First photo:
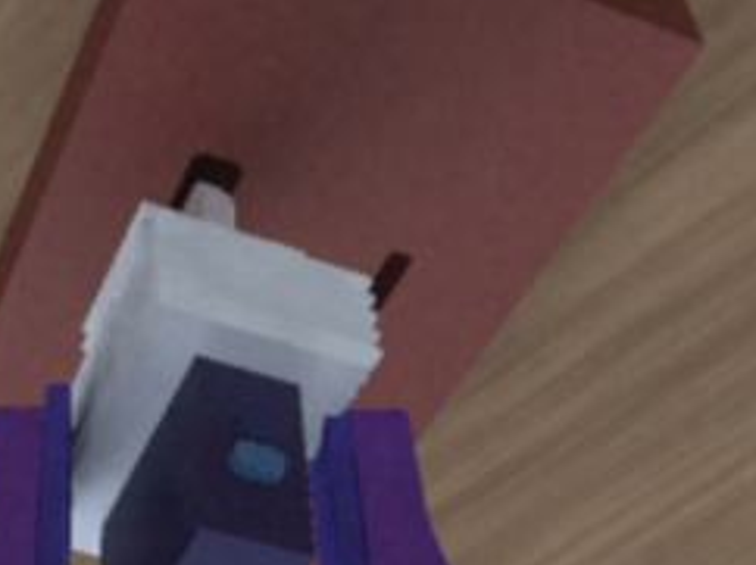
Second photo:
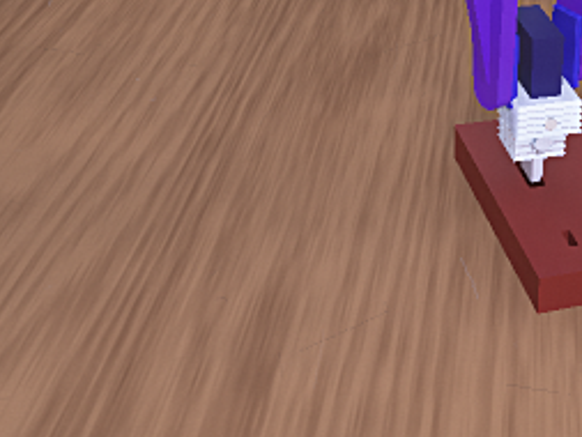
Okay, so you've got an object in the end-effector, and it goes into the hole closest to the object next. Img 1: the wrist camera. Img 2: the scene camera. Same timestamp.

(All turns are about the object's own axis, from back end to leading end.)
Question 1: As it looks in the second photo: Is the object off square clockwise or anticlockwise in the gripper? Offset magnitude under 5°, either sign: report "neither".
Clockwise

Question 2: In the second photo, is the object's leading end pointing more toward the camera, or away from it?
Away

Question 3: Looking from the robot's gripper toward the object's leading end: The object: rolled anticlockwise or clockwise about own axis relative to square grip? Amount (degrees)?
20° clockwise

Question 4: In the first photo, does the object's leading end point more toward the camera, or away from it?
Away

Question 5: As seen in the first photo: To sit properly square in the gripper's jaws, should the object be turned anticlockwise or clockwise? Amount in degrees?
20° anticlockwise

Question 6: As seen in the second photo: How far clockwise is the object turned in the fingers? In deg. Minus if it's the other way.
20
